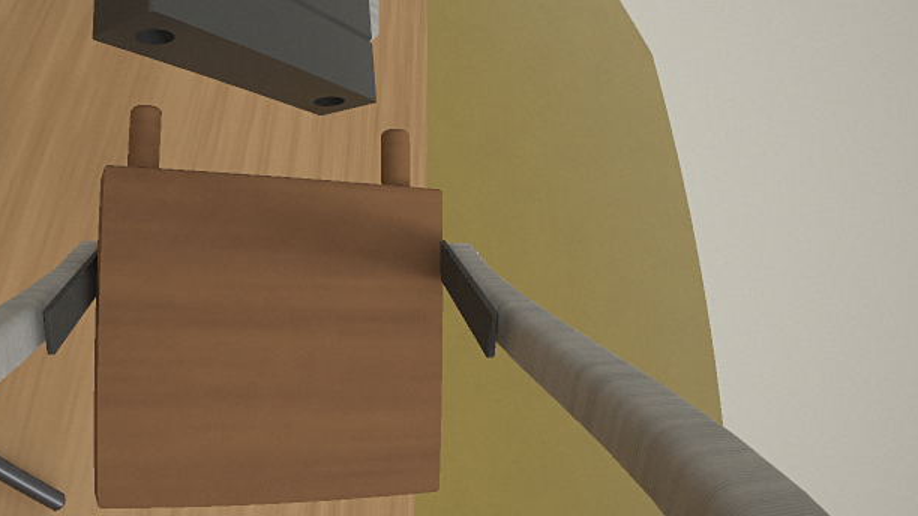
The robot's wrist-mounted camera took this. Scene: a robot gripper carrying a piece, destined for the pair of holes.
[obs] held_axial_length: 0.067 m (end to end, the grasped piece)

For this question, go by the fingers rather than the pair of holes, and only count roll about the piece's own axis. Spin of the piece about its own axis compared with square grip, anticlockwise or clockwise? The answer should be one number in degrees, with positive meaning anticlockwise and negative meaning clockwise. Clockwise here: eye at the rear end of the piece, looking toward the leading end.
-17
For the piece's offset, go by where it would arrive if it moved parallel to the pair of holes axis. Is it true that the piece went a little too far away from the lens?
Yes
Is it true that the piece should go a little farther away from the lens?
No
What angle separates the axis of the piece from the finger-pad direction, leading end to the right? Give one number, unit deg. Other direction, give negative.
1
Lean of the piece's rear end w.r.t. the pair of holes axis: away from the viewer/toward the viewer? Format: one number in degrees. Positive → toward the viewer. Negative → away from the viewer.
-1
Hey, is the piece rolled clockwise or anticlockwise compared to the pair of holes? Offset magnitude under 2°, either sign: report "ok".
Anticlockwise
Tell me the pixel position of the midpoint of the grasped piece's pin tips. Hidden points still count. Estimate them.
(276, 119)
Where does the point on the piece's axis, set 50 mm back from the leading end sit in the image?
(271, 401)
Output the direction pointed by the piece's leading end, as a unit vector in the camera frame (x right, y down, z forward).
[0.01, -0.99, 0.11]
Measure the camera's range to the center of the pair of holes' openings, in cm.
13.6 cm
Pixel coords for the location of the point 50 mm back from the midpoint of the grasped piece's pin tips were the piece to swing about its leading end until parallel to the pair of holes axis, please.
(287, 401)
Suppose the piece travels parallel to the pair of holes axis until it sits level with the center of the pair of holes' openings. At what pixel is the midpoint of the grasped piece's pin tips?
(275, 81)
